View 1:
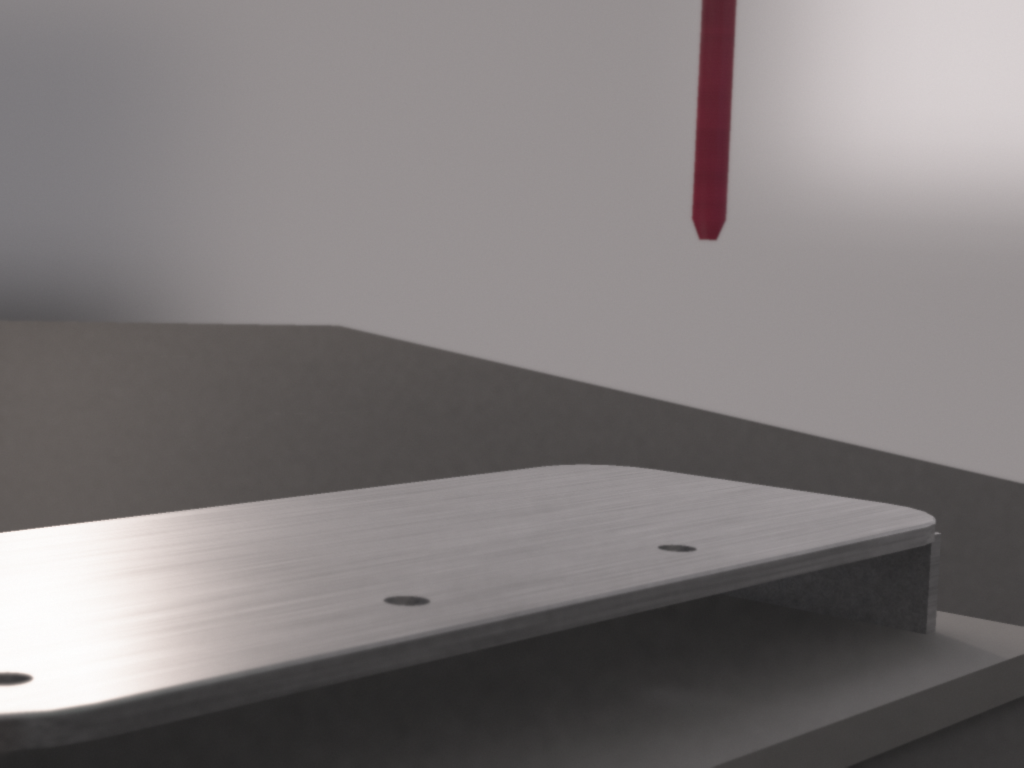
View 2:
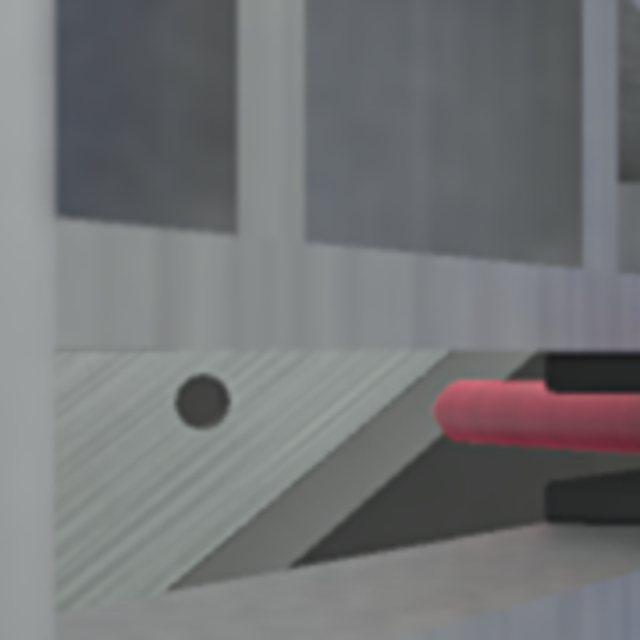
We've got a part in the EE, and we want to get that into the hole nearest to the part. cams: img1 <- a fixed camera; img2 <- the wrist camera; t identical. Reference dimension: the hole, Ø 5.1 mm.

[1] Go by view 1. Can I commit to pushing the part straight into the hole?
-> No. Shift the part 2 mm left and 1 mm to the near side. Then slide it straight in.
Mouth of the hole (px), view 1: (677, 548)
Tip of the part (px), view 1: (708, 240)
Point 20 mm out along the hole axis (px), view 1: (684, 396)
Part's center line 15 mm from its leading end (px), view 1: (713, 123)
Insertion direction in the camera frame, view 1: [-0.04, 1.00, 0.09]
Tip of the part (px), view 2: (445, 410)
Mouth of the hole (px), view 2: (202, 402)
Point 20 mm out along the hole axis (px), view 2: (299, 406)
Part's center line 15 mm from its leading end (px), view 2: (552, 415)
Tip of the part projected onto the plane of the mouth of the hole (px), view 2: (227, 399)
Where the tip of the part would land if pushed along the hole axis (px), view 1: (693, 548)
